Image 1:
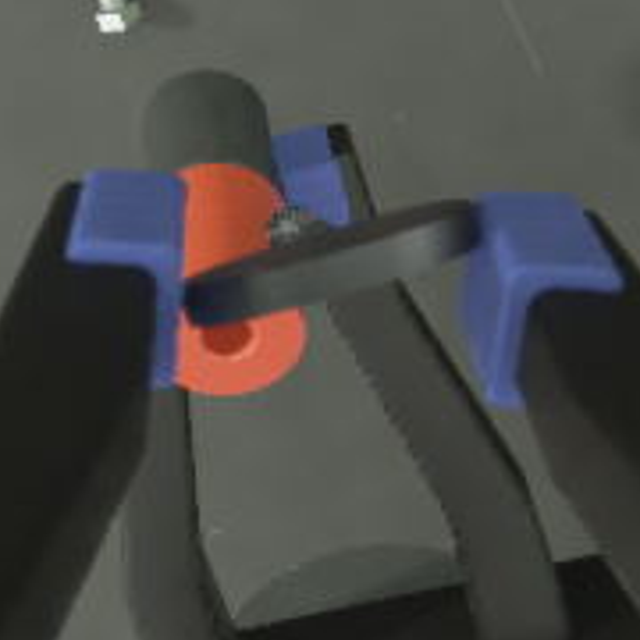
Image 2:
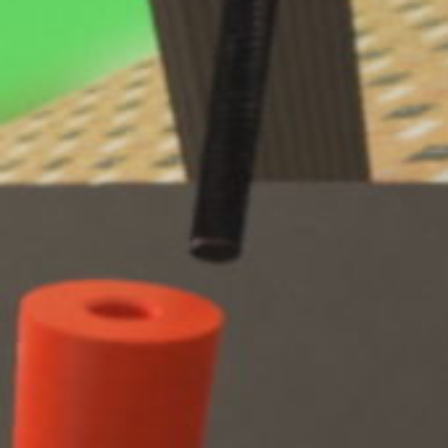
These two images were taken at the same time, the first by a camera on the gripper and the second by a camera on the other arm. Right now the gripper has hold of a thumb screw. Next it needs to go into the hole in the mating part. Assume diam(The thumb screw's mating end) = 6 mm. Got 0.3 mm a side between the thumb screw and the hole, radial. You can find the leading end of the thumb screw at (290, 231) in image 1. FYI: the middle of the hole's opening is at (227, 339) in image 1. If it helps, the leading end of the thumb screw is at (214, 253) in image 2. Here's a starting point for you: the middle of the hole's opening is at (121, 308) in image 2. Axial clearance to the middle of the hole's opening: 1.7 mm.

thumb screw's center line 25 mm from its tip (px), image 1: (310, 247)
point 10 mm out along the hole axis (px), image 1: (234, 397)
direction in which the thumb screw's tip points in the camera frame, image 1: [-0.01, -0.09, 1.00]
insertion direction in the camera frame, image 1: [-0.06, -0.64, 0.77]
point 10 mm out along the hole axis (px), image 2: (132, 199)
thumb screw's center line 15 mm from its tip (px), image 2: (233, 120)
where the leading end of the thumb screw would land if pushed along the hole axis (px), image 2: (212, 269)
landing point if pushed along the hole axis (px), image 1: (289, 222)
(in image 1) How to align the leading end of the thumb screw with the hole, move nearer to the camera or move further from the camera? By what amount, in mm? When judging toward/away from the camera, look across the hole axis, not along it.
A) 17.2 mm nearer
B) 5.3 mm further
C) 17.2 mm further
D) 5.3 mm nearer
C
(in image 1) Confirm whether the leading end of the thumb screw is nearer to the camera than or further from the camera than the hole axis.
nearer
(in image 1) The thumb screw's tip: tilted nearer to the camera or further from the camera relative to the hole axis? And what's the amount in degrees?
35° further
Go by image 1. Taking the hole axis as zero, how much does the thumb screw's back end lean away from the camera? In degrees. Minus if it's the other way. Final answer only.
-35
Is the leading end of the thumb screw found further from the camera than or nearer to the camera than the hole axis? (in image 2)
further
